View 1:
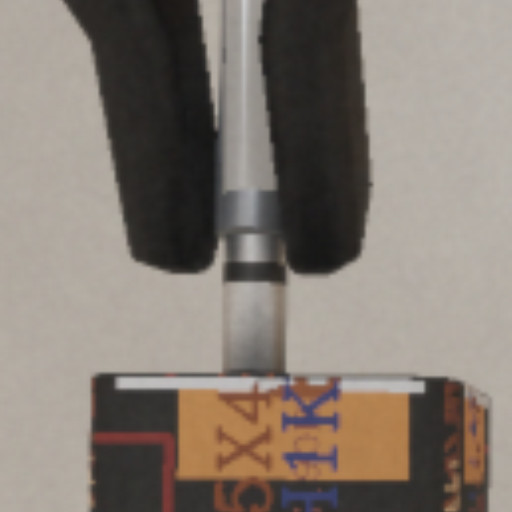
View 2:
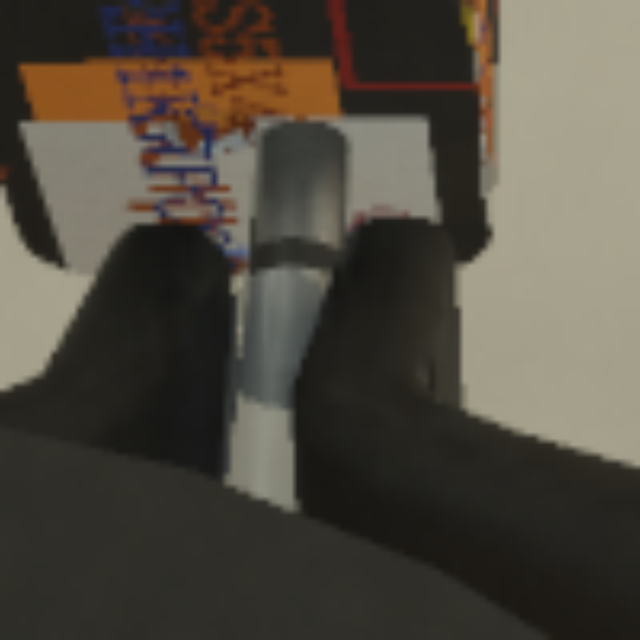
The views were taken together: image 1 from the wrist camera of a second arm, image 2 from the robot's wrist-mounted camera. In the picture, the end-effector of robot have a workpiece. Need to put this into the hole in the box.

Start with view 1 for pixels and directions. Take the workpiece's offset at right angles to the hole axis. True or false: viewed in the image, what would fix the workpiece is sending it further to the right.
True
